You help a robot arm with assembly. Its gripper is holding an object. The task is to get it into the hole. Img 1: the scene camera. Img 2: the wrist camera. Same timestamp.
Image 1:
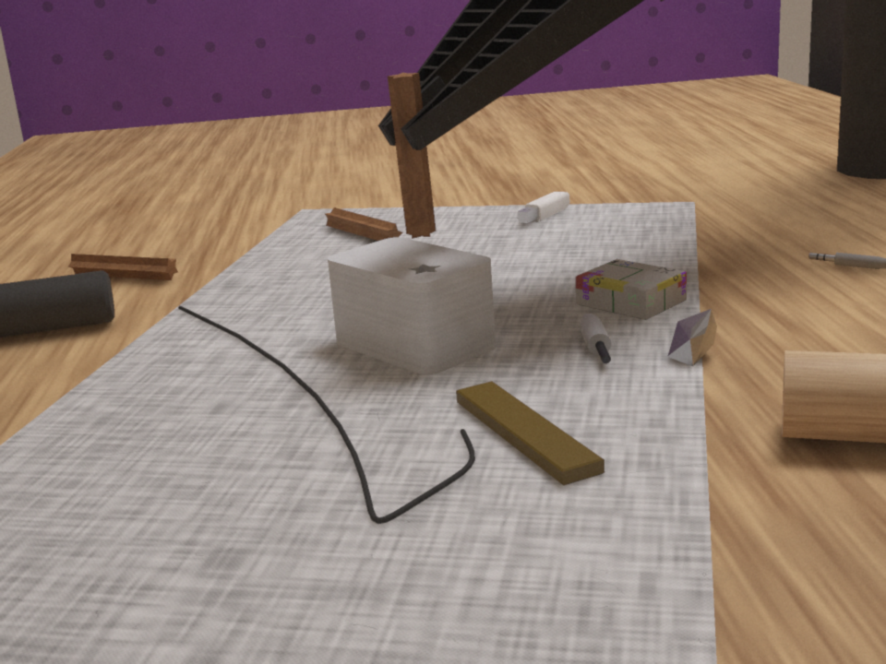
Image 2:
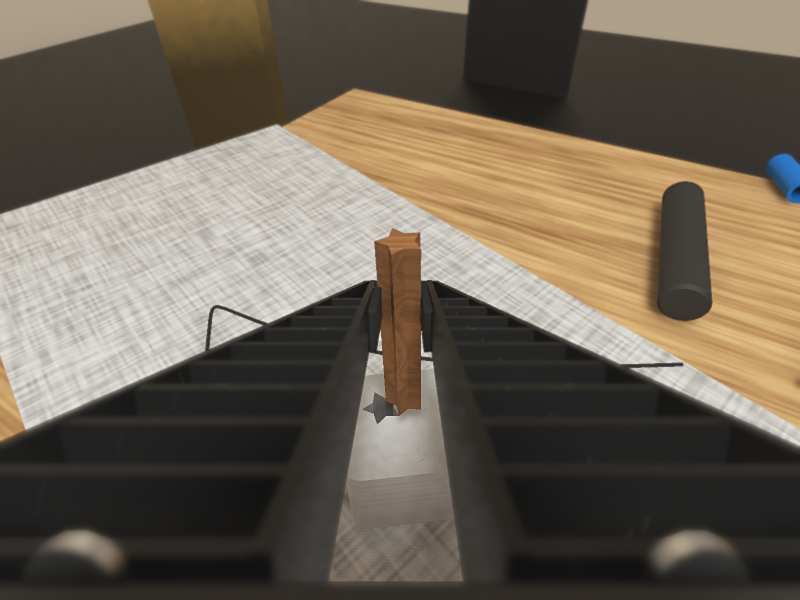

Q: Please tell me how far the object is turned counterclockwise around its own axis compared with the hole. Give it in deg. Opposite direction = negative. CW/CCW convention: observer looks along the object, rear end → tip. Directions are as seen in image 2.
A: -6
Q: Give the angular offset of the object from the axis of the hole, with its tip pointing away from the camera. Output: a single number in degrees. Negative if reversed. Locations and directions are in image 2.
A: -3
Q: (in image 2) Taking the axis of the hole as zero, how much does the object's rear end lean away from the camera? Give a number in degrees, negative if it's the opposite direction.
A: 3
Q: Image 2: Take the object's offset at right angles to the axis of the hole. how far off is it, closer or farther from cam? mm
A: closer, 6 mm
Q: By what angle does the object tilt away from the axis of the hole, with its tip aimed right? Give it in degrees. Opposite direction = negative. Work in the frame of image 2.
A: 1
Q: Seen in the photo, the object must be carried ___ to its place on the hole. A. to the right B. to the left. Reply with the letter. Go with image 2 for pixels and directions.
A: B
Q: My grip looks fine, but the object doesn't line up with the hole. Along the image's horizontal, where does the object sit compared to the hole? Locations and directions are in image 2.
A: To the right of it.
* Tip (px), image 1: (421, 234)
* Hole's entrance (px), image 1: (424, 268)
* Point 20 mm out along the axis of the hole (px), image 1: (421, 224)
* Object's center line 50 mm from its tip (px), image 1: (408, 121)
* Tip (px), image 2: (405, 400)
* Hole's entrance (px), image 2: (382, 407)
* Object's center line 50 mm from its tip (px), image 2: (401, 295)
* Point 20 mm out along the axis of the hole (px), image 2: (379, 375)
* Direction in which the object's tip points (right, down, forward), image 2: [0.02, 0.77, 0.64]
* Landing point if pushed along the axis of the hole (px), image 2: (405, 419)
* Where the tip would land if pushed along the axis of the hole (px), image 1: (423, 262)
